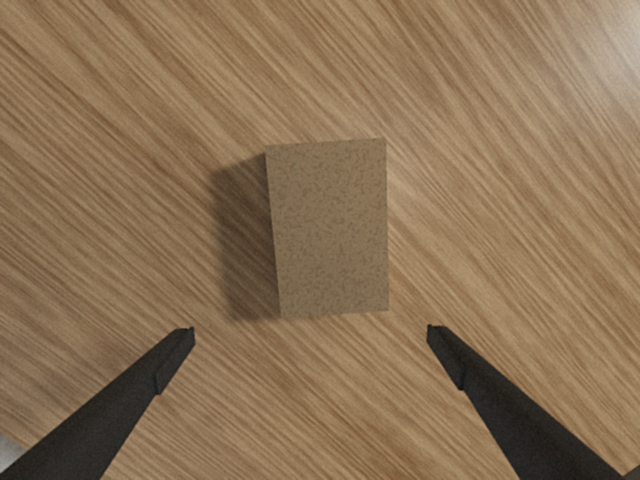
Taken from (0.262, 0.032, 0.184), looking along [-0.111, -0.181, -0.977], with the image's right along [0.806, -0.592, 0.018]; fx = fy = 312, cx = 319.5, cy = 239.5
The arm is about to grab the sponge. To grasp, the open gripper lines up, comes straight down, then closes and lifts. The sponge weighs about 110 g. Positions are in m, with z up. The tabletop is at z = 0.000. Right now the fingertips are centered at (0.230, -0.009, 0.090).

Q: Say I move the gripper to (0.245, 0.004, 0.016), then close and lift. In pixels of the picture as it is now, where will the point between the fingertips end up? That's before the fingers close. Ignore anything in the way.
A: (318, 232)

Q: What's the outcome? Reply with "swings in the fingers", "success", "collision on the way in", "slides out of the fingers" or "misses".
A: success
